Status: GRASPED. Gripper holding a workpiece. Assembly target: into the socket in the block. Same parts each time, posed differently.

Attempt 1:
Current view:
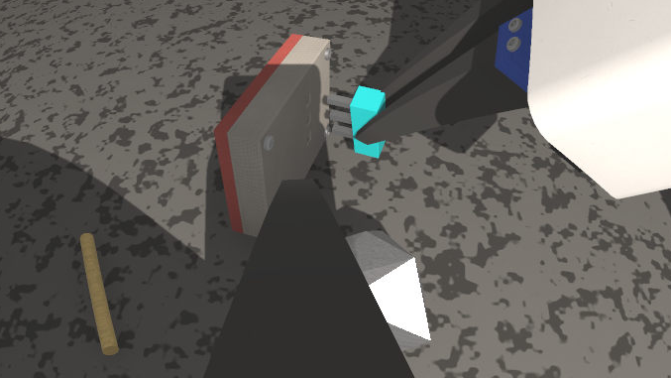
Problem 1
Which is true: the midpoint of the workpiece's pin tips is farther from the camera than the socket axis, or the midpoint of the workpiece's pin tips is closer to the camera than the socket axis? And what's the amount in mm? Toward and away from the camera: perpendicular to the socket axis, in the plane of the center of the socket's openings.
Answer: closer, 0.1 mm

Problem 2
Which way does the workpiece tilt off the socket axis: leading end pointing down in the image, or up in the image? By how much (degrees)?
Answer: up, 1 degree

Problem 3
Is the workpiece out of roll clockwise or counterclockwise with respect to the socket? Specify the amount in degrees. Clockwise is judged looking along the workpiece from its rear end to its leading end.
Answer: counterclockwise, 15 degrees

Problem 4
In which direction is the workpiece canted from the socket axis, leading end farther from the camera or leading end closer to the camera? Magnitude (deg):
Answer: farther, 3 degrees

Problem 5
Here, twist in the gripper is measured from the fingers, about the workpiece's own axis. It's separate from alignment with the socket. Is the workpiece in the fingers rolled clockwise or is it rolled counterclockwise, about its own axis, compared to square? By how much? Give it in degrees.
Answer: clockwise, 7 degrees

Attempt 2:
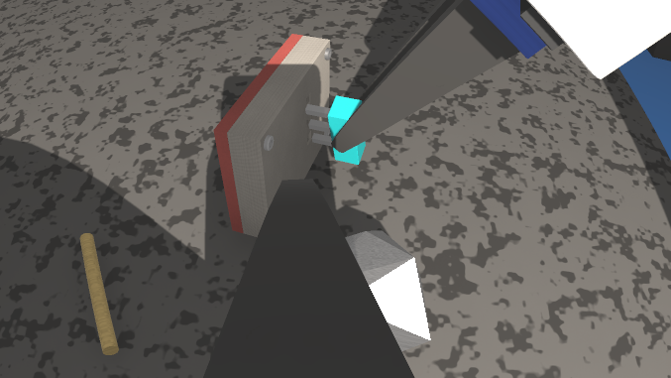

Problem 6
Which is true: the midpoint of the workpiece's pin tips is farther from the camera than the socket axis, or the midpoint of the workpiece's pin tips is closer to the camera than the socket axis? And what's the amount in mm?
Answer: farther, 1.7 mm

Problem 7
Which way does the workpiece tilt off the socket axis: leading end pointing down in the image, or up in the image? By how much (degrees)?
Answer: down, 1 degree

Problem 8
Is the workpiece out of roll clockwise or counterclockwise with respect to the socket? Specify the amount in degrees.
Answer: counterclockwise, 16 degrees

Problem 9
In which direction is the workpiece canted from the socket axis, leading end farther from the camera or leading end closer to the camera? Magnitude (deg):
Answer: farther, 2 degrees

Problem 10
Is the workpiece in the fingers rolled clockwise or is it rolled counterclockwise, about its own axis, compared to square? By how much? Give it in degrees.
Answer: counterclockwise, 16 degrees

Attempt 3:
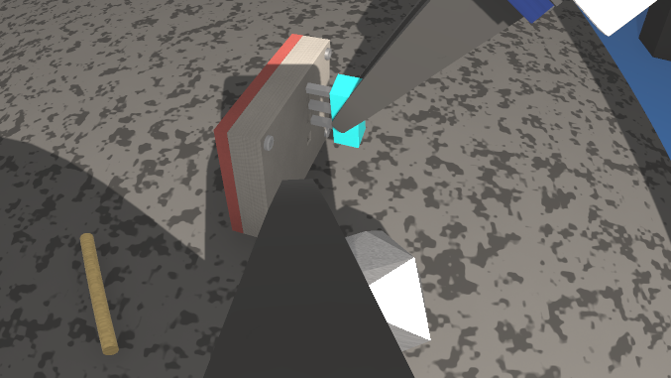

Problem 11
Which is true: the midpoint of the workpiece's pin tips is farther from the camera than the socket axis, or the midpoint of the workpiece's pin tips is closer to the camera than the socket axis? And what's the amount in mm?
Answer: closer, 6.3 mm

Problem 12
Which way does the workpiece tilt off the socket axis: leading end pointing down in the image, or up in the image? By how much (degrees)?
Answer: 0 degrees

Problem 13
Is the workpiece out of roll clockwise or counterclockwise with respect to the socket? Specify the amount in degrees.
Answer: counterclockwise, 14 degrees

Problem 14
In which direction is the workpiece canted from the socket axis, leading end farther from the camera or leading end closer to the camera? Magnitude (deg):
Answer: 0 degrees

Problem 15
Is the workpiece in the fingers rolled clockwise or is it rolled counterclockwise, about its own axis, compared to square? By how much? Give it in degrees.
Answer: counterclockwise, 14 degrees

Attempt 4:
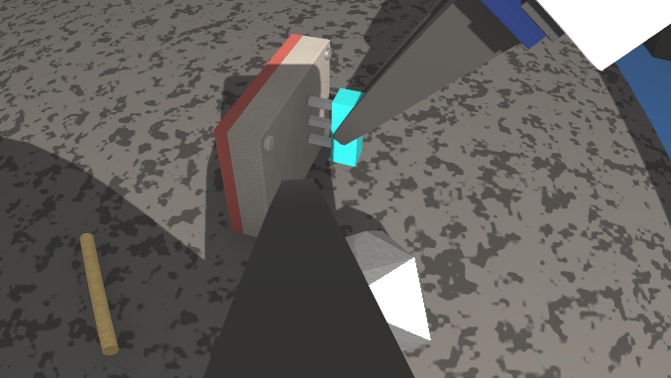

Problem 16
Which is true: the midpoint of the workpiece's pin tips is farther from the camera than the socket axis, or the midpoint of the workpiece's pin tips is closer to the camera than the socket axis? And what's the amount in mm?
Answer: 0.0 mm

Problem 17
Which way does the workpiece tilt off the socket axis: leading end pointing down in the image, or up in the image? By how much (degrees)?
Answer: 0 degrees

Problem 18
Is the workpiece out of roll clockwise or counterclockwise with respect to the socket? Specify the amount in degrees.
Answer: 0 degrees

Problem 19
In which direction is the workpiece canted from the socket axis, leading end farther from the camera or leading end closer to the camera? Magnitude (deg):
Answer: 0 degrees

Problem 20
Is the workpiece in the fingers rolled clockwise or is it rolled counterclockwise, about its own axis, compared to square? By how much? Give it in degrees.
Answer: 0 degrees

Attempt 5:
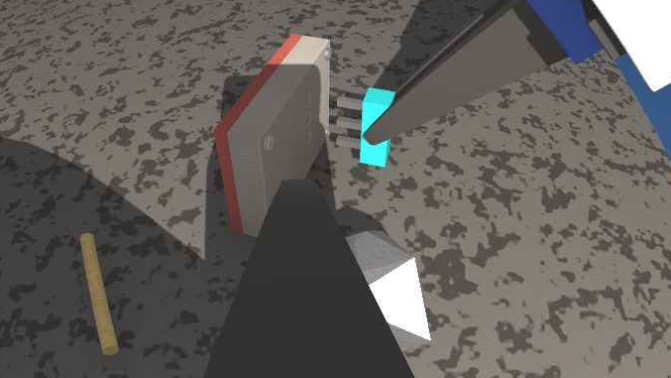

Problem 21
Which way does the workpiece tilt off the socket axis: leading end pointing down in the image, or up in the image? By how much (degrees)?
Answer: down, 3 degrees

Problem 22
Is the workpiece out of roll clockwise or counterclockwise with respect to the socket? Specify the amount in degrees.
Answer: clockwise, 1 degree

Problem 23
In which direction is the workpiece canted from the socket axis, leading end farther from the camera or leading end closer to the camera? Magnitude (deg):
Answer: closer, 1 degree

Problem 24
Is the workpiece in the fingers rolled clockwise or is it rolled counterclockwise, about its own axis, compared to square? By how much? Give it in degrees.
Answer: 0 degrees

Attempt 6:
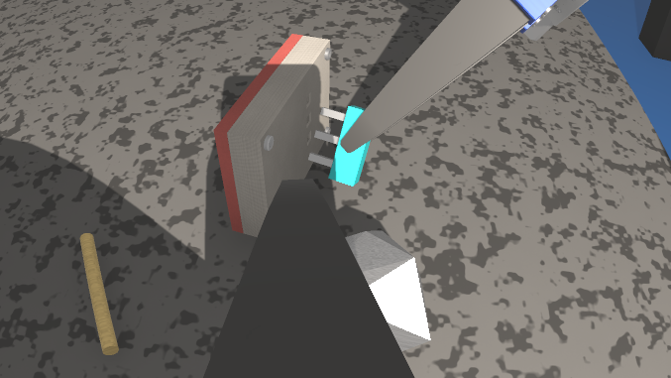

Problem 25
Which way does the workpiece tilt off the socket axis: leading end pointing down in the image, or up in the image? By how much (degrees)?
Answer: up, 4 degrees

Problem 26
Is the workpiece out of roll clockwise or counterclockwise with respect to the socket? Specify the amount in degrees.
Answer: clockwise, 33 degrees

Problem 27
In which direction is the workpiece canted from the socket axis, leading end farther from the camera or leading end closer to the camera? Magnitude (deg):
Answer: closer, 1 degree

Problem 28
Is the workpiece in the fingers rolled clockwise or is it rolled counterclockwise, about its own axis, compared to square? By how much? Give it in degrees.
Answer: 0 degrees

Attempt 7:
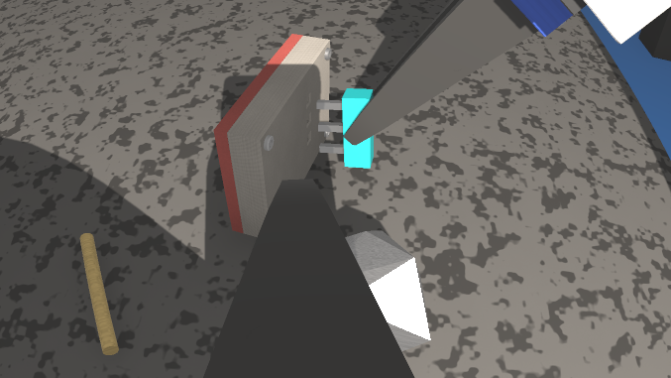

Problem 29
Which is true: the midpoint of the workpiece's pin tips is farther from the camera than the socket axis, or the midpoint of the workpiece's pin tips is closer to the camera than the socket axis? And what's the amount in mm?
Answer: closer, 1.5 mm

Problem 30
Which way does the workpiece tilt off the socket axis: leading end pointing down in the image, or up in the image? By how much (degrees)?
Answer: down, 10 degrees

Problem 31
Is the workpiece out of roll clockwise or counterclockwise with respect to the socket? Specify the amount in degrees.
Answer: clockwise, 12 degrees

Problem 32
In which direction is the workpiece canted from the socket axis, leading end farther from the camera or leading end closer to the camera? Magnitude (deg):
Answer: closer, 2 degrees

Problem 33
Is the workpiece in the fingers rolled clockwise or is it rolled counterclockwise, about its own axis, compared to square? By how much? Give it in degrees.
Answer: clockwise, 6 degrees

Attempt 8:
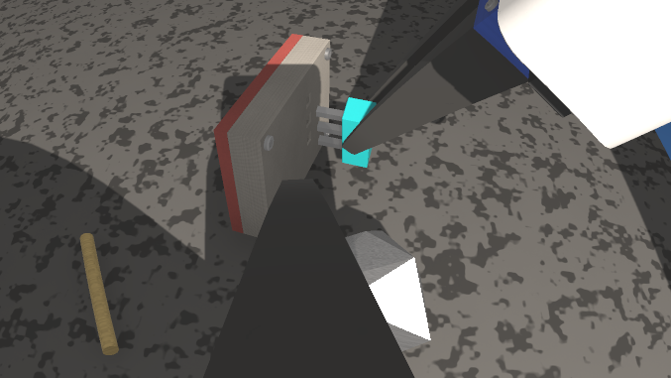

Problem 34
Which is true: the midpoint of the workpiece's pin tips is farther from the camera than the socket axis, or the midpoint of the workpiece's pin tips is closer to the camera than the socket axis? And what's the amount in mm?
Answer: closer, 7.4 mm

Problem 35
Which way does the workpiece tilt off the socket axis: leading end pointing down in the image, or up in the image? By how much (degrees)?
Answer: down, 1 degree

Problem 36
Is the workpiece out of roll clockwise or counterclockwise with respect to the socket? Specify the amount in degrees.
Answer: counterclockwise, 16 degrees

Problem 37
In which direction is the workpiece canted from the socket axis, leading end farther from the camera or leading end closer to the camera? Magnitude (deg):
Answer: closer, 5 degrees

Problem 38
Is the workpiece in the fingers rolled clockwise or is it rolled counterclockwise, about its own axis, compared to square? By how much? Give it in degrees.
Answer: counterclockwise, 5 degrees
